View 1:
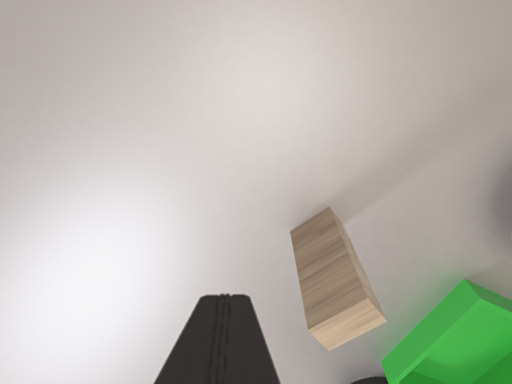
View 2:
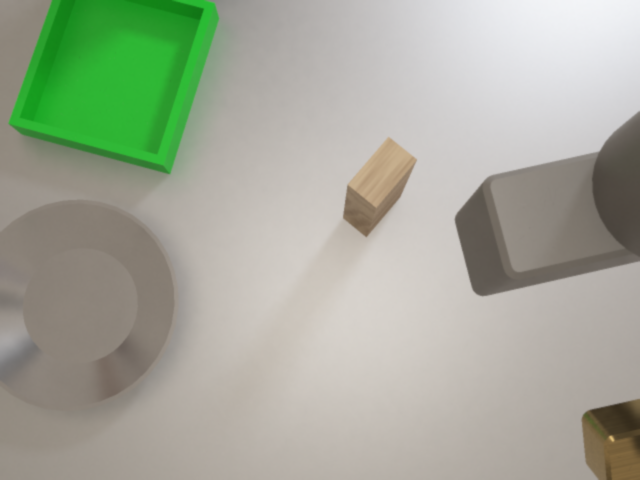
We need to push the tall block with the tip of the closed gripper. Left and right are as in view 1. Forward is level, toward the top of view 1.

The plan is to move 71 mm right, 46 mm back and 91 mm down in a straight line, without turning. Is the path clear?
Yes.
